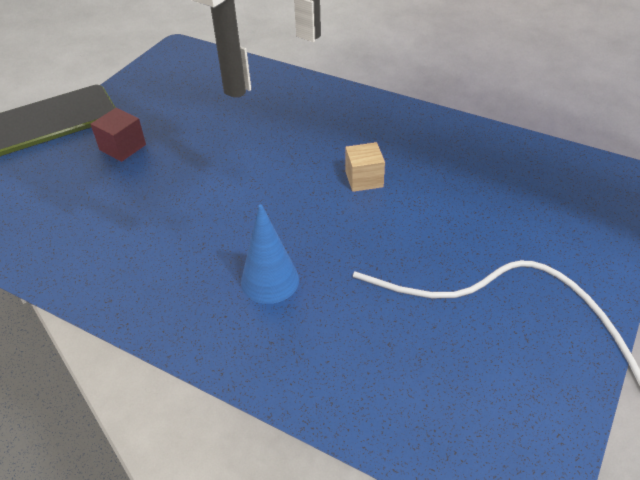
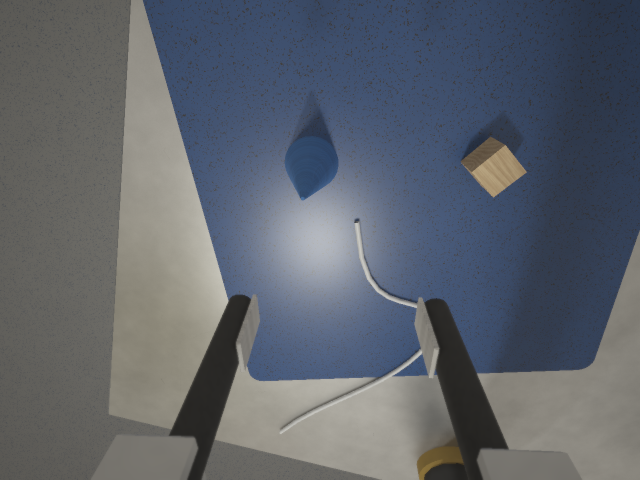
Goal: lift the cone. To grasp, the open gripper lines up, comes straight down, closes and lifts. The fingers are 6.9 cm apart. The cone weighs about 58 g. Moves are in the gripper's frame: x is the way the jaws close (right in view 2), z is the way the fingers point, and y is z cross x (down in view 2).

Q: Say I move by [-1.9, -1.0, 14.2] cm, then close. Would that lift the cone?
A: Yes.

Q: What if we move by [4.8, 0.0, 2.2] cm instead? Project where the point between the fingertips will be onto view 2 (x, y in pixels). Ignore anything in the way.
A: [436, 282]

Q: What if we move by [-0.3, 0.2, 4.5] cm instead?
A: [331, 259]

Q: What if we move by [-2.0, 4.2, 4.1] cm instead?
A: [303, 319]

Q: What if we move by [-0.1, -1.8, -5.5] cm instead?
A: [332, 387]

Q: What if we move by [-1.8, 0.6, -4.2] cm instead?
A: [283, 399]

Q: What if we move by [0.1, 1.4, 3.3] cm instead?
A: [339, 289]

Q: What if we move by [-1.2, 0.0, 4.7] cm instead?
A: [315, 254]
